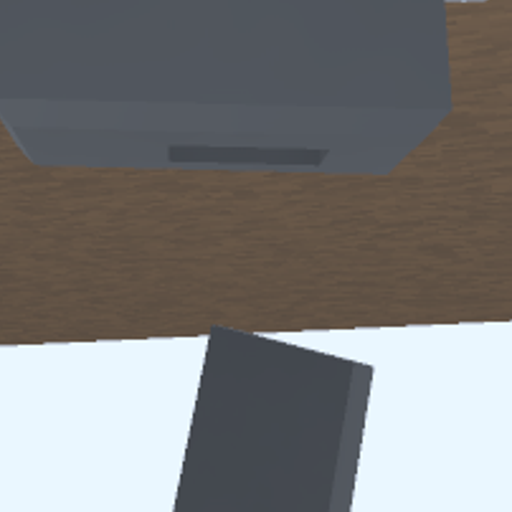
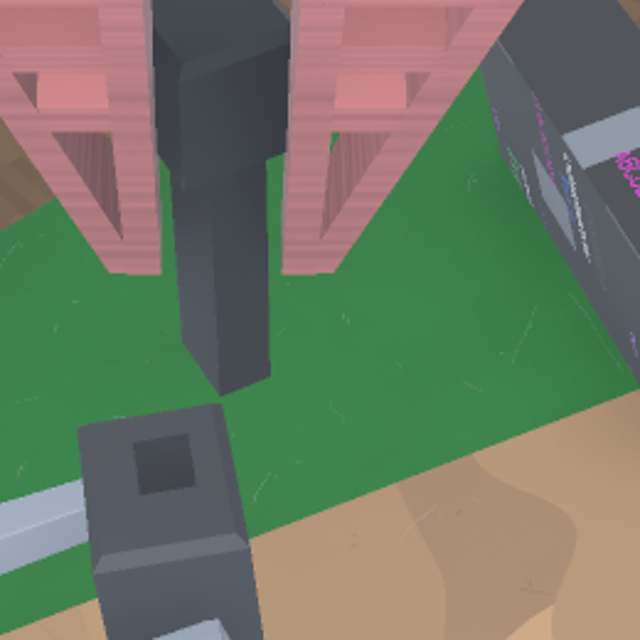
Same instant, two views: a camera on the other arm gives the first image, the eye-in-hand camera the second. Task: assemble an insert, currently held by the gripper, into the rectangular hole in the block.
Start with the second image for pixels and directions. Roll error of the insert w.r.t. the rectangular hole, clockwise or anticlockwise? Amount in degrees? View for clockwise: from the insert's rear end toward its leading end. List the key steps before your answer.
Across its leading end, its midline runs from (200, 369) to (250, 348)
Matched to the rectangular hole, that would run from (198, 362) to (253, 355)
So it's rolled about 19° anticlockwise
Answer: anticlockwise, 19 degrees
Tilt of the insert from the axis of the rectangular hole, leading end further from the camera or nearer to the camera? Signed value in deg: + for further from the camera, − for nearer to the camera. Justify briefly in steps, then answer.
If it were straight, the insert would be seen about 54° from end-on
It's seen about 42° from end-on
Its rear end leans 54 - 42 = 12° nearer to the camera, so its leading end points further from the camera
Answer: 12
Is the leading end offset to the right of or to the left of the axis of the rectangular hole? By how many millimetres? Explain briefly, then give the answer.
Leading end at (225, 359), rectangular hole at (164, 463)
Gap along the axis ≈ 10.0 mm
Pushed straight in, it lands at (236, 432)
Its miss has a component of 76.2 px to the right
Scale that way ≈ 9.2 px/mm
Offset = 76.2 / 9.2 = 8.3 mm
Answer: right, 8.3 mm
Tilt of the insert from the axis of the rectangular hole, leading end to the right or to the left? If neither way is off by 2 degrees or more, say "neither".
left
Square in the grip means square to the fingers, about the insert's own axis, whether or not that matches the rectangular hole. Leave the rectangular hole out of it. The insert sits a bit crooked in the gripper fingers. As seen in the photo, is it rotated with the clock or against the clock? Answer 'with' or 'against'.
against
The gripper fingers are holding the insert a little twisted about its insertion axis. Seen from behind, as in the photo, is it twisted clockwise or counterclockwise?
Counterclockwise
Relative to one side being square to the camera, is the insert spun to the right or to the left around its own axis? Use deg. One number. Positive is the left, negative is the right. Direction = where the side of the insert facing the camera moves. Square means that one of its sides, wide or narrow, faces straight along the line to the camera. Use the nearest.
-25
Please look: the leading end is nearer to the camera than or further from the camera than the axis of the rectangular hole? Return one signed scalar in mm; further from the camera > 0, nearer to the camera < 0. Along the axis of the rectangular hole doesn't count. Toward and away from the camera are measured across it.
3.4
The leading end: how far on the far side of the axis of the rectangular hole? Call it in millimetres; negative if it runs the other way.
3.4
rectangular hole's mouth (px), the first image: (246, 155)
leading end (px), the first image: (293, 345)
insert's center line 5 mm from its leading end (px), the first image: (277, 433)
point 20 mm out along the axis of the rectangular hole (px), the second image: (137, 311)
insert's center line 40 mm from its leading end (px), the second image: (211, 55)
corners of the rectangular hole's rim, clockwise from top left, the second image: (132, 442), (187, 433), (197, 485), (139, 495)
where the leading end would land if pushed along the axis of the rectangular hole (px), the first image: (290, 176)
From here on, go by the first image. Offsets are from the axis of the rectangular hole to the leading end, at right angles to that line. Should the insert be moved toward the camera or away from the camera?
toward the camera
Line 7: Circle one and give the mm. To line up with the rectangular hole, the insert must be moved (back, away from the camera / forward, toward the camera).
Forward, toward the camera, 8.5 mm
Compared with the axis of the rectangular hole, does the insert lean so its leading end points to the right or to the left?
right
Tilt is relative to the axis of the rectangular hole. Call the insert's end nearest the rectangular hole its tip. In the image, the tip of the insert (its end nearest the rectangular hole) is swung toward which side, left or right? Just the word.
right
